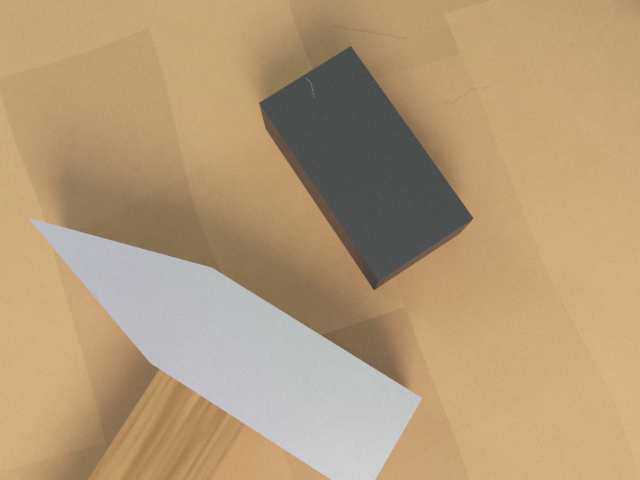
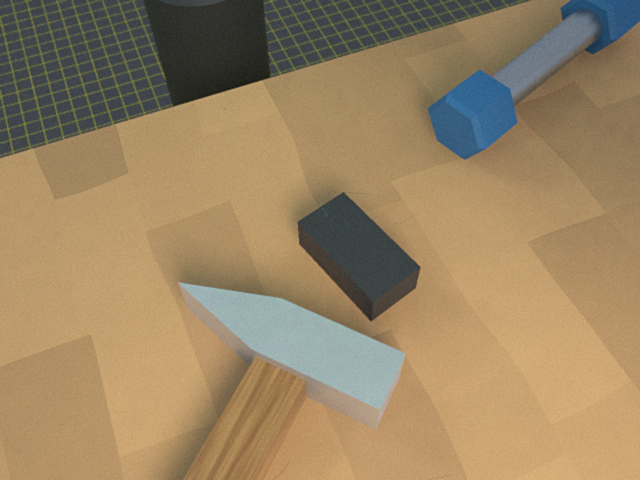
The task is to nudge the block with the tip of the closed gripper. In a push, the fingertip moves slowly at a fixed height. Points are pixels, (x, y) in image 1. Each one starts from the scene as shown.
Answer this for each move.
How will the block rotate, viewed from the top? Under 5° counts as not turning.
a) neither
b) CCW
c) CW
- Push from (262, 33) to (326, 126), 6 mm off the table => a
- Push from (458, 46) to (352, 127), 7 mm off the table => b
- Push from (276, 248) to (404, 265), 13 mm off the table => b
